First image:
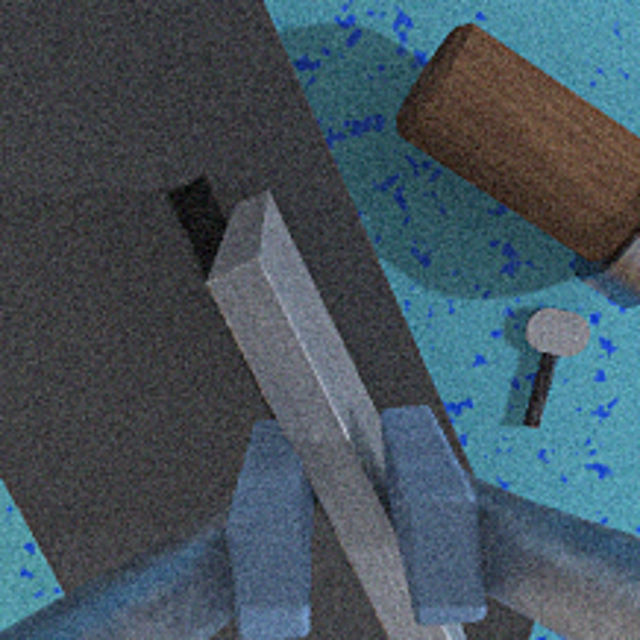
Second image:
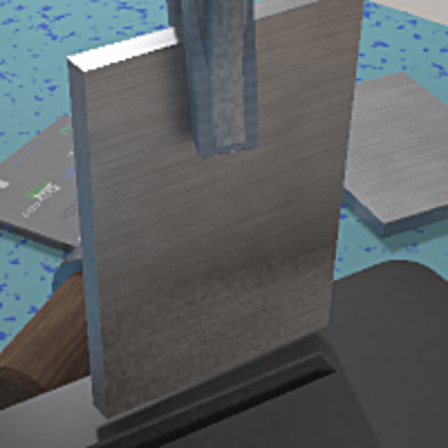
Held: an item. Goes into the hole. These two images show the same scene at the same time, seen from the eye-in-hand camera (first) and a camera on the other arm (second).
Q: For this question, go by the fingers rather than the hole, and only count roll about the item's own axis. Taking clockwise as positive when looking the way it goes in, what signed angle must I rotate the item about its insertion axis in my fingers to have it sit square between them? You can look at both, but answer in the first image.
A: 20°
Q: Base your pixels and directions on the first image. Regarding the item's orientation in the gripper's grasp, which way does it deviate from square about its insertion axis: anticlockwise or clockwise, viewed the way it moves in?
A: Anticlockwise
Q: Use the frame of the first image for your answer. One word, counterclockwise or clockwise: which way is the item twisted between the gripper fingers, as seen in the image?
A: counterclockwise
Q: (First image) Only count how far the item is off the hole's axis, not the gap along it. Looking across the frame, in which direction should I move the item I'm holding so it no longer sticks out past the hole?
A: To the left.
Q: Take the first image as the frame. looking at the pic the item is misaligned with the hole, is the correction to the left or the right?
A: to the left
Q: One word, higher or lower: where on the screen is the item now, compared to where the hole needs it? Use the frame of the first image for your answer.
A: lower
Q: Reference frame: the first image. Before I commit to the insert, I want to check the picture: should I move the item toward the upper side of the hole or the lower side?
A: Move it toward the upper side in the picture.
